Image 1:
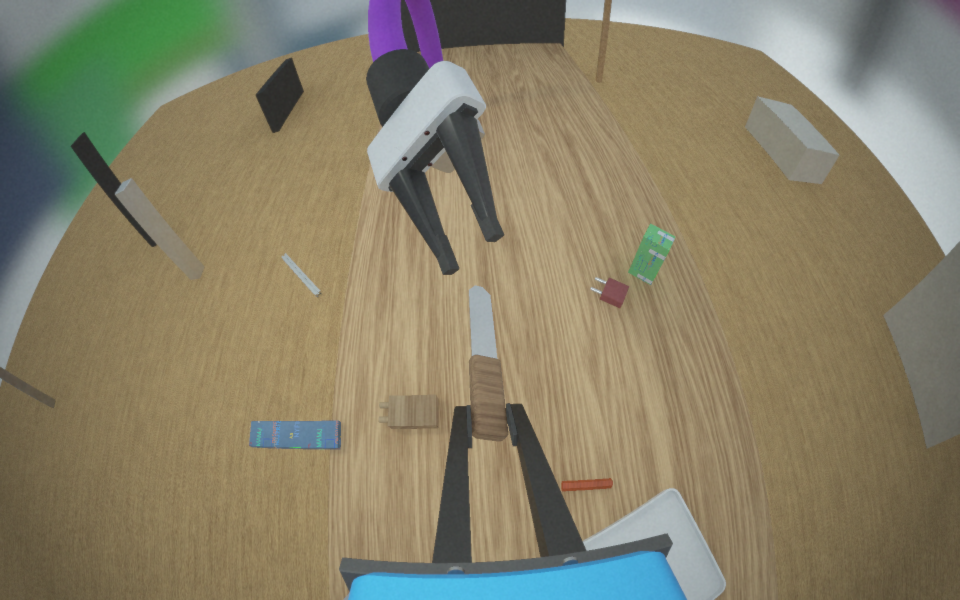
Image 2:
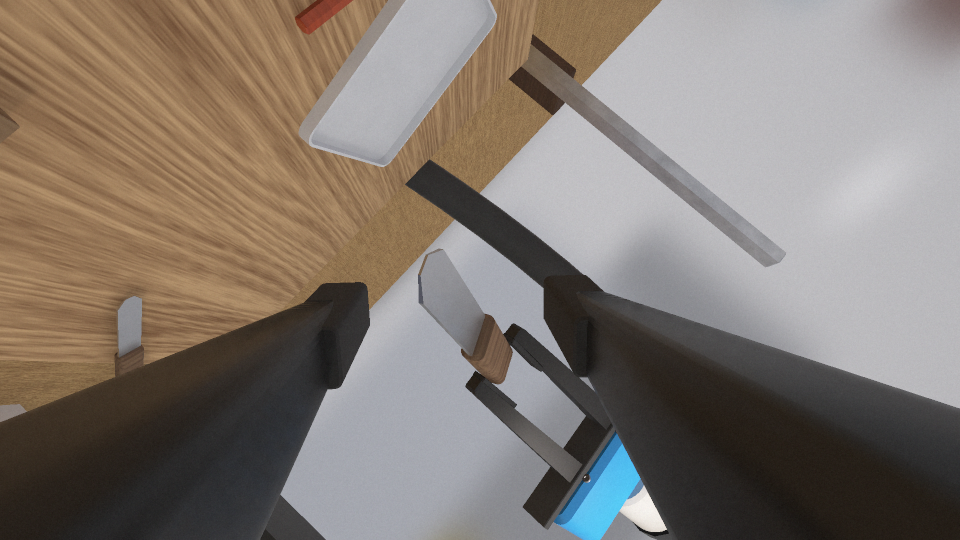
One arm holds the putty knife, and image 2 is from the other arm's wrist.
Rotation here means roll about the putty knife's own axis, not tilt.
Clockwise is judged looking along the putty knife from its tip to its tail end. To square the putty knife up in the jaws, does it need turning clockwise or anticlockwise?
Clockwise

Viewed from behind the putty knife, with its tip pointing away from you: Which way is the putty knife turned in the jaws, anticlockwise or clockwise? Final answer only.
Clockwise

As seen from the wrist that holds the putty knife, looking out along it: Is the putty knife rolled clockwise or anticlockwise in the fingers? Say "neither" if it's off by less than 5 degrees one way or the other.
Clockwise
